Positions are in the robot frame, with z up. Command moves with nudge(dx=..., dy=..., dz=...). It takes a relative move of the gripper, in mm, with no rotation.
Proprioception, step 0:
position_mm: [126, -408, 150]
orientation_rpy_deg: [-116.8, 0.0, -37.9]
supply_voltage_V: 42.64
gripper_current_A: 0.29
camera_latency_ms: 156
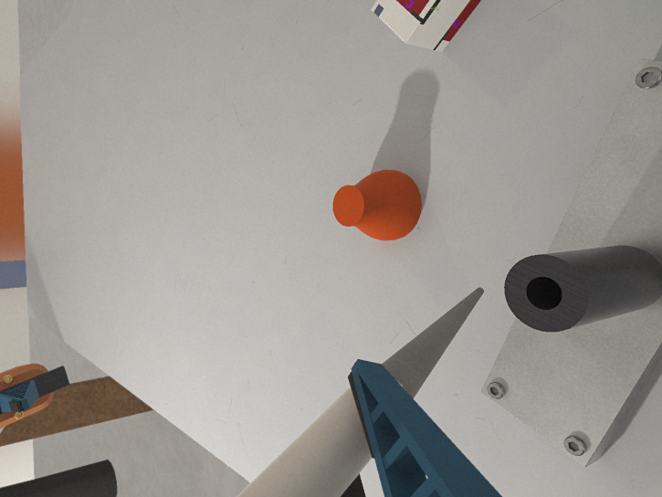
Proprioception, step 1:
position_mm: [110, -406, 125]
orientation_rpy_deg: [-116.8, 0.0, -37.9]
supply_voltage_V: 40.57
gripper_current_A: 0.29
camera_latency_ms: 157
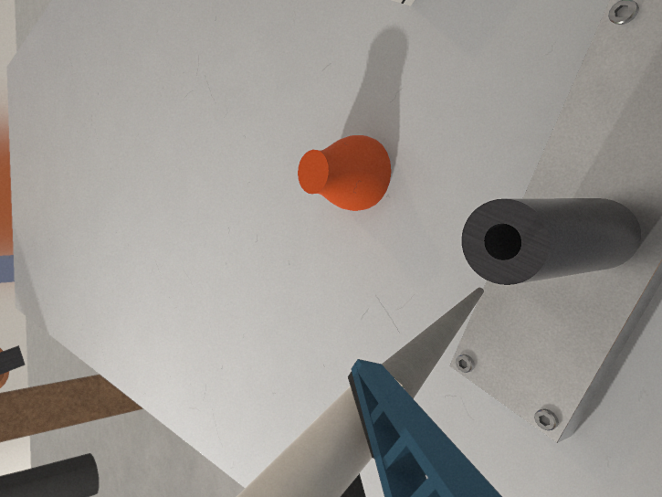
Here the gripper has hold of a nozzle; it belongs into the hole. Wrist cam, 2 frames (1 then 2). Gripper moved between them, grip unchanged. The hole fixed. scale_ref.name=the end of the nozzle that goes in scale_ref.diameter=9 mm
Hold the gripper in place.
nudge(dx=0, dy=0, dz=0)
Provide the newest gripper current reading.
0.29 A
